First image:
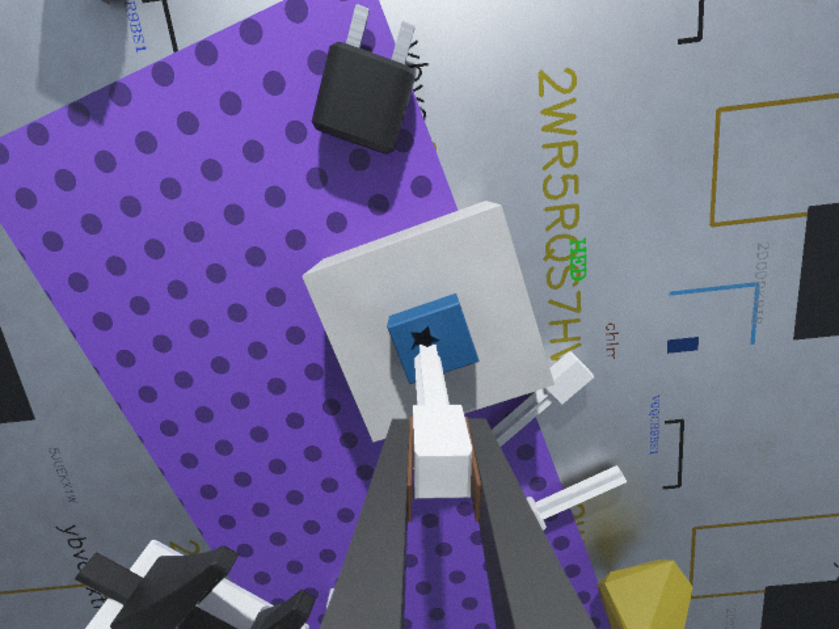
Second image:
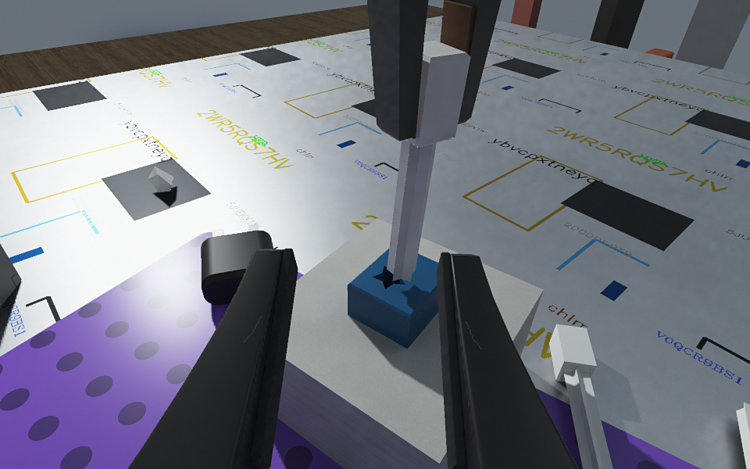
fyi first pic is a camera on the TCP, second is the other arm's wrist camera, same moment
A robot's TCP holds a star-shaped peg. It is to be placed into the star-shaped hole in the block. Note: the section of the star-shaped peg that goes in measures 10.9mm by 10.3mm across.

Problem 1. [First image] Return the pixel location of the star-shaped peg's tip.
[427, 354]
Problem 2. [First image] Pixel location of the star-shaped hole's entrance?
[423, 340]
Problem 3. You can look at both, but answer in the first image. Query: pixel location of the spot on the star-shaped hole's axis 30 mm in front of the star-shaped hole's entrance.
[424, 367]
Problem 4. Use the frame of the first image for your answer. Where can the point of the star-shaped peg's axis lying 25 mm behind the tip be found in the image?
[430, 379]
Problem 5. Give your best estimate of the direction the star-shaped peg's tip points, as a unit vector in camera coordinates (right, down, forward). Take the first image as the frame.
[-0.03, -0.30, 0.95]
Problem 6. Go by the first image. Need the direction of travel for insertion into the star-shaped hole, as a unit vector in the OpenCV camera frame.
[0.00, -0.27, 0.96]
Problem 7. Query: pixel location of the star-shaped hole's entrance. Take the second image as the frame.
[390, 277]
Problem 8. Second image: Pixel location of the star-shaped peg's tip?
[401, 273]
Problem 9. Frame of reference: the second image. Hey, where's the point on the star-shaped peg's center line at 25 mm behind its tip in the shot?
[408, 219]
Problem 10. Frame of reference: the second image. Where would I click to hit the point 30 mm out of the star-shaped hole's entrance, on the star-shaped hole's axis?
[394, 213]
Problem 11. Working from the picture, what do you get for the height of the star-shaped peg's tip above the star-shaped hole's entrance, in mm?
4
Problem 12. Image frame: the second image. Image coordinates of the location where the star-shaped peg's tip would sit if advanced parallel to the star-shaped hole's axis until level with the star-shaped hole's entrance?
[400, 282]
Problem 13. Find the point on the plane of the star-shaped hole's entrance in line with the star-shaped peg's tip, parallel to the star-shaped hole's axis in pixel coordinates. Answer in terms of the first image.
[427, 350]
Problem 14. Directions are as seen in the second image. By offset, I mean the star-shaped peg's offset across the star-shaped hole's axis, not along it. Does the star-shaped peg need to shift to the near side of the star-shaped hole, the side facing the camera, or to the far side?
far
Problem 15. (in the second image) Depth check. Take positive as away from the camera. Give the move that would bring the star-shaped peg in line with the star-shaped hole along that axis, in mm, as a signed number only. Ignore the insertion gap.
+2
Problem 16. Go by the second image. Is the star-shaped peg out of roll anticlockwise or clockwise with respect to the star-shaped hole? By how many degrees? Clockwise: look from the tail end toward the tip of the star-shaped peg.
19° clockwise
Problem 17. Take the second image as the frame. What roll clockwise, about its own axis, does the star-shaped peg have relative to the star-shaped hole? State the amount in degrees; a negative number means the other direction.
+19
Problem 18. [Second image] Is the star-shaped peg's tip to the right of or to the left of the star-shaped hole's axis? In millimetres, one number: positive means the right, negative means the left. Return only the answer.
+4
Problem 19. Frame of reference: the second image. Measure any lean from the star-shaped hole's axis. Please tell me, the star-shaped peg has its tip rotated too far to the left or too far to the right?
Too far to the left.
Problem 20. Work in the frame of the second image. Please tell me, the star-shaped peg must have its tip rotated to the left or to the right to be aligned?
To the right.
